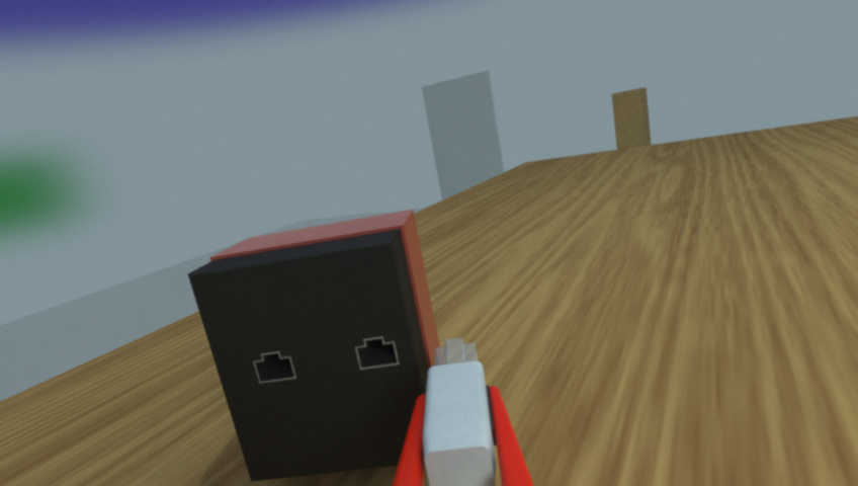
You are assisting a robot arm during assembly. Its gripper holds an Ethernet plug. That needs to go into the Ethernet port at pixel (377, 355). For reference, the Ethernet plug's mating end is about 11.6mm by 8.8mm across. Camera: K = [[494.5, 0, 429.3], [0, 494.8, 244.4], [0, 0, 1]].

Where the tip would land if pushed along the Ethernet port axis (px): [457, 338]
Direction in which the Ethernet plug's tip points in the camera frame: [0.04, -0.29, 0.96]
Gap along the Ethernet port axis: 11.1 mm
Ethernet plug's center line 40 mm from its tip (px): [459, 446]
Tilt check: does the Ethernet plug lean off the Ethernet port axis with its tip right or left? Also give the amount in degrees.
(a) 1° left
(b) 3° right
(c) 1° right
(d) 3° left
d
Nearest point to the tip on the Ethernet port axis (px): [370, 372]
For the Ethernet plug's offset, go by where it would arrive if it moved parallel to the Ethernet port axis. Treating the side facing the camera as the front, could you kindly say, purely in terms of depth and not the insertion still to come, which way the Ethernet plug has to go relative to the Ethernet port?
Toward the back
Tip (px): [456, 354]
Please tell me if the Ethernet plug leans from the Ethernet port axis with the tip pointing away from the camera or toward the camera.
Toward
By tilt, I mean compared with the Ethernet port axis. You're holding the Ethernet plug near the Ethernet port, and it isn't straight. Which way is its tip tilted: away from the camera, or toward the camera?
toward
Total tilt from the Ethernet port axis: 4°
